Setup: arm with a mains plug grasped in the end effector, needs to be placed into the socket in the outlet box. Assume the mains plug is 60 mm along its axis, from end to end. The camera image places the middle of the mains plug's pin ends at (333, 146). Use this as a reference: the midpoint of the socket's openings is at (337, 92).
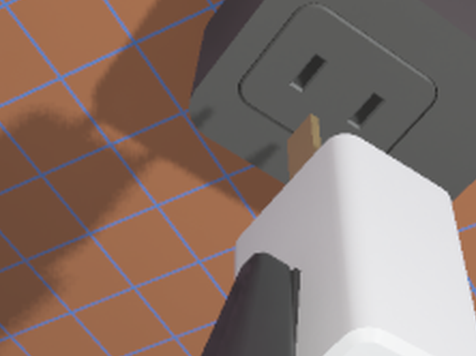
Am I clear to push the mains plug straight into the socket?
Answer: No. Tilt the mains plug's rear end 5 deg left, pivoting on its leading end. Move the mains plug 2.0 mm farther from the camera. Then push it straight in.

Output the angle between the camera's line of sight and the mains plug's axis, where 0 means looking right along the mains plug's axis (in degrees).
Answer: 36

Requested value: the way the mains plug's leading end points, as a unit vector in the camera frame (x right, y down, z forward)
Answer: [-0.08, -0.69, 0.72]

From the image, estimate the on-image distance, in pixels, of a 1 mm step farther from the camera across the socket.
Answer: 4.9

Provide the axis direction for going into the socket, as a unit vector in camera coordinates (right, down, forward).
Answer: [0.00, -0.67, 0.74]

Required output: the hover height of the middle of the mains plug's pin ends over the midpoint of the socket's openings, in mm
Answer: 20.0

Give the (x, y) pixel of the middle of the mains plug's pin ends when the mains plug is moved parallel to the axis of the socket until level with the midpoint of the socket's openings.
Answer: (335, 82)
